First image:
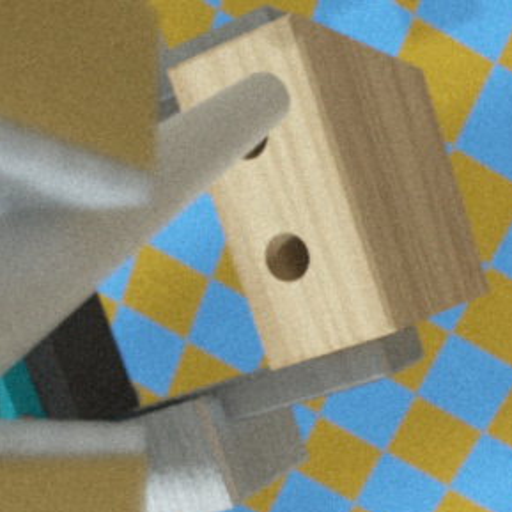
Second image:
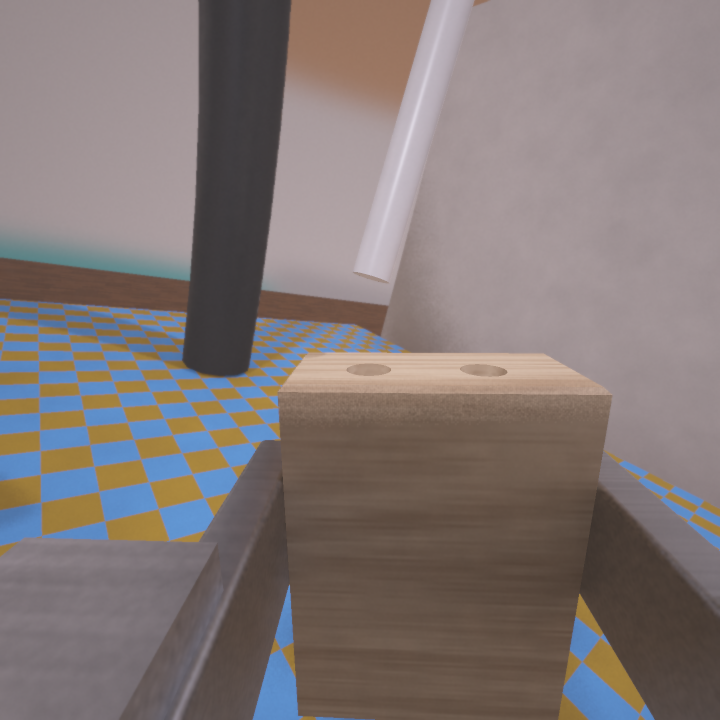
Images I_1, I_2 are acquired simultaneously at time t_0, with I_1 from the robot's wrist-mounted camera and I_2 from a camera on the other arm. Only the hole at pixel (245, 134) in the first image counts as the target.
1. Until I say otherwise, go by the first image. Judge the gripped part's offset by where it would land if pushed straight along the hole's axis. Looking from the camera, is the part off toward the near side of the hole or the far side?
Near side
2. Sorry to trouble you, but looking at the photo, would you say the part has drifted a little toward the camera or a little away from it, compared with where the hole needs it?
toward
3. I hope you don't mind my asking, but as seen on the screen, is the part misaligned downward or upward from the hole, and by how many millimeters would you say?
Upward, 3.9 mm
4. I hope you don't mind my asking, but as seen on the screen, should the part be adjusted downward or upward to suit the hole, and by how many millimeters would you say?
Downward, 3.9 mm
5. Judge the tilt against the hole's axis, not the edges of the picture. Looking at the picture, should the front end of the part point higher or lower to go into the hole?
lower
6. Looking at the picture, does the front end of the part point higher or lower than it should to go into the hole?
higher
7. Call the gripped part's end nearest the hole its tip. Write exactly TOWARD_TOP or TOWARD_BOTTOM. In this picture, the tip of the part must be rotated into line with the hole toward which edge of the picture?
TOWARD_BOTTOM
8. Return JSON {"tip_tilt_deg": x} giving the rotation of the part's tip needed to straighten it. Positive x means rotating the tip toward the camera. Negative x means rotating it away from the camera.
{"tip_tilt_deg": 16}
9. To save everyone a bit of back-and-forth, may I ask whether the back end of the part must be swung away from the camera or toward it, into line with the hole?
Away
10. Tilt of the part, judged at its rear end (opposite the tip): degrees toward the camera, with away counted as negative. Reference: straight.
16°
